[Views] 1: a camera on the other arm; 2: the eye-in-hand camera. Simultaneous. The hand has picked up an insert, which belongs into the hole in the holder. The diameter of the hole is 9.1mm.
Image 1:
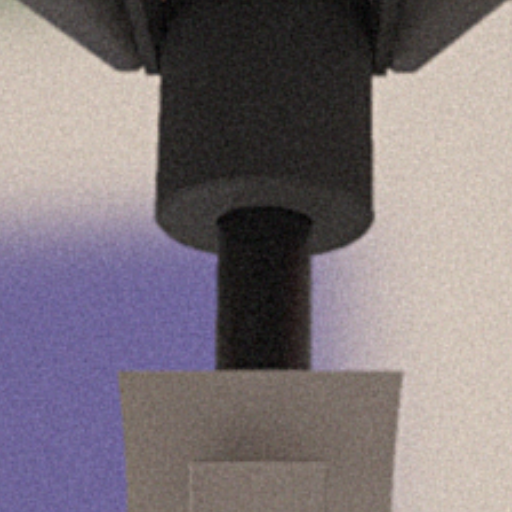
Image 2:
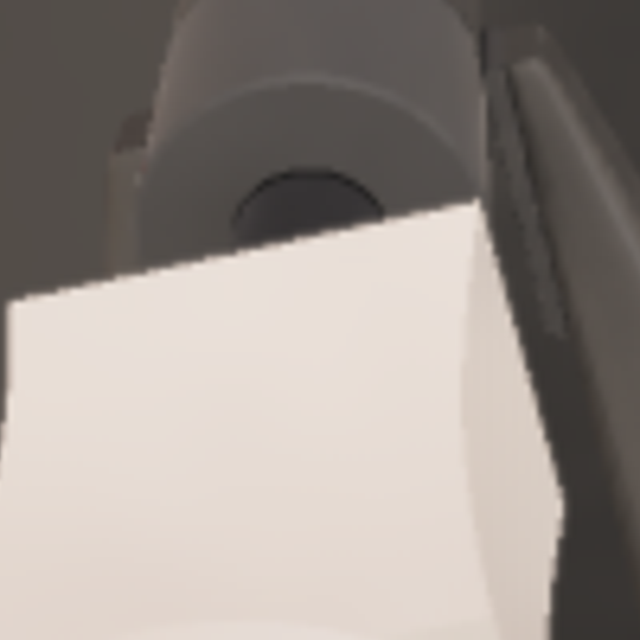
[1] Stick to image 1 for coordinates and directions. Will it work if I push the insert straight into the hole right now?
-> Yes. It's lined up and straight, so slide it straight in.
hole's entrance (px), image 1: (264, 224)
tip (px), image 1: (264, 225)
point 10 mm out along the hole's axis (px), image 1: (263, 327)
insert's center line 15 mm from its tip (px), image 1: (263, 382)
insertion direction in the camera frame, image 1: [0.00, -0.95, 0.31]
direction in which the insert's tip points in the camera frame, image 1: [0.00, -0.95, 0.31]
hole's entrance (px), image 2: (311, 237)
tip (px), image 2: (311, 239)
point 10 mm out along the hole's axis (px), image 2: (302, 335)
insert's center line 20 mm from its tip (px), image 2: (291, 449)
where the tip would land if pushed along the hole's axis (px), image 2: (311, 237)
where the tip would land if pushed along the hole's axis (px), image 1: (264, 224)
